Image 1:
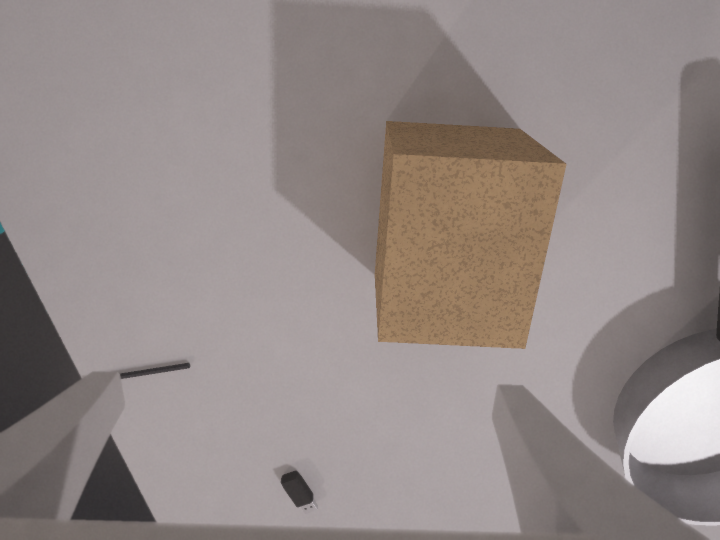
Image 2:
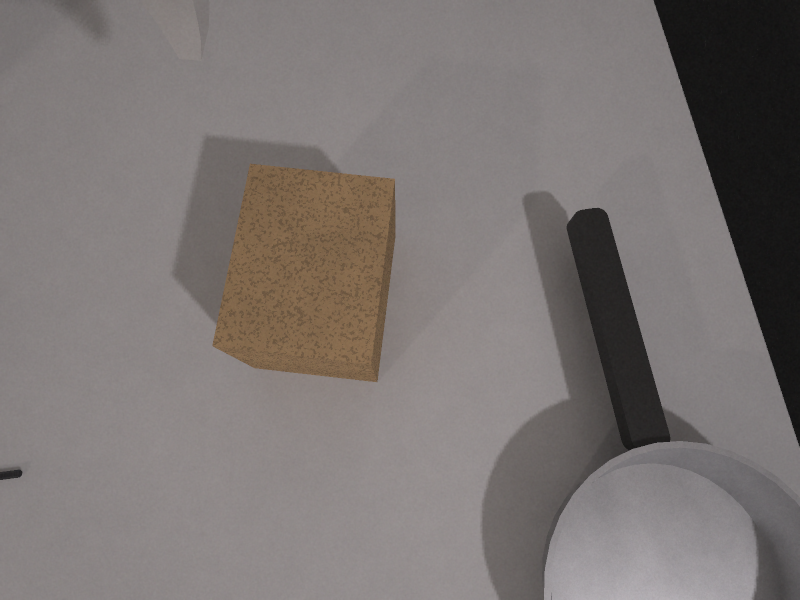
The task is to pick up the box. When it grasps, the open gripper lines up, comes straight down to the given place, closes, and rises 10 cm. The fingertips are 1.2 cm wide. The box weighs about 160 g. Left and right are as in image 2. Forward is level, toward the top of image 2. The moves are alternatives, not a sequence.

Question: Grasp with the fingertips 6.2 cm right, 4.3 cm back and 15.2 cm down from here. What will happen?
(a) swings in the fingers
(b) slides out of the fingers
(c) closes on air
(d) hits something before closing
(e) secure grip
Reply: e

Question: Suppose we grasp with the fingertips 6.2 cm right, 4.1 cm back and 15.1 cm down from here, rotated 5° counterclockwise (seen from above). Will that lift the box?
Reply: Yes.

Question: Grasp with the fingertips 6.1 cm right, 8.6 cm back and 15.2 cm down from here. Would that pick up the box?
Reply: No.

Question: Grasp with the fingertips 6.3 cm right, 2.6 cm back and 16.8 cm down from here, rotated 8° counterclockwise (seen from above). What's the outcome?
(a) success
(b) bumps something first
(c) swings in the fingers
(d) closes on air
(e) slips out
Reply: a

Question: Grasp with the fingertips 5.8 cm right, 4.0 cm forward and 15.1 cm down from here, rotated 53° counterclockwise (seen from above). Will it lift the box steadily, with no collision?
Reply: No.

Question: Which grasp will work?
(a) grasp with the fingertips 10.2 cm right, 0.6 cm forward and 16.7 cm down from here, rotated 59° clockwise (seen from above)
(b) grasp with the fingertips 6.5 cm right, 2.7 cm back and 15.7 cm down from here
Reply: (b)

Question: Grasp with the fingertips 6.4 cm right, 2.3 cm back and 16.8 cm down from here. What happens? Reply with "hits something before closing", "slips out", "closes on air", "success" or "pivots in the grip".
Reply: success

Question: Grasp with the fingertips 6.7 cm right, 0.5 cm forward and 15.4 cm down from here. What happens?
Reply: It's held firmly, and lifts cleanly.

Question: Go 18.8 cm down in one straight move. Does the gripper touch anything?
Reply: Yes.
